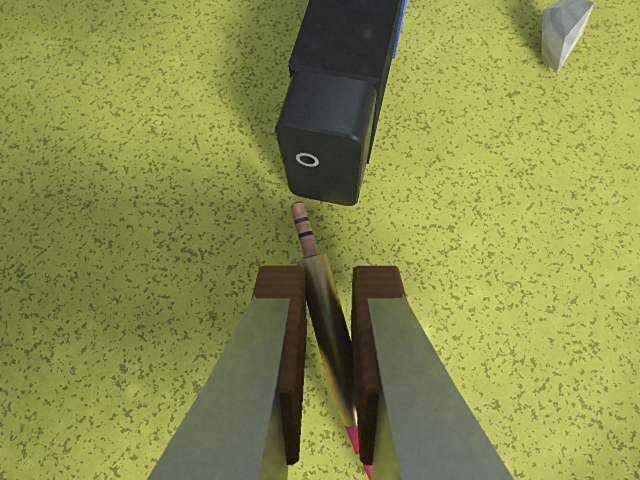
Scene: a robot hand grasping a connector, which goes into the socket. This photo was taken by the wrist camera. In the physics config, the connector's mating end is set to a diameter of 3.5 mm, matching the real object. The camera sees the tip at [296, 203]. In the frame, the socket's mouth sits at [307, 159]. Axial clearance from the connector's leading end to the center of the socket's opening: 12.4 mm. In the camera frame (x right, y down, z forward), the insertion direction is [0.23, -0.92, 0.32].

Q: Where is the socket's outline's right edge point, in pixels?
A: [314, 162]
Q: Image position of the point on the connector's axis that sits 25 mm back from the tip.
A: [324, 304]
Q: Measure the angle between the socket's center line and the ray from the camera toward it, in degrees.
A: 61
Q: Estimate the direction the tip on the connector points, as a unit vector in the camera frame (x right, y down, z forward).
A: [-0.26, -0.95, 0.16]
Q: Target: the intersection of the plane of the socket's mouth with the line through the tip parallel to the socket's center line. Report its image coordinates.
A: [309, 159]
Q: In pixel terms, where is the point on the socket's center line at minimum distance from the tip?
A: [294, 203]
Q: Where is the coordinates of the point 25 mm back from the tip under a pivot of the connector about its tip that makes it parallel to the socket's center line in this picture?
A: [268, 303]
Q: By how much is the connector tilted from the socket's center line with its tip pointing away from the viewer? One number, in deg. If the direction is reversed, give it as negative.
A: -6
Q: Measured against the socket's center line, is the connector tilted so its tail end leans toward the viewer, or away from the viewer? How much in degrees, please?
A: 6° away
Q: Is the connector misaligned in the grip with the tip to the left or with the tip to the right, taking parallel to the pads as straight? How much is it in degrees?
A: 15° left
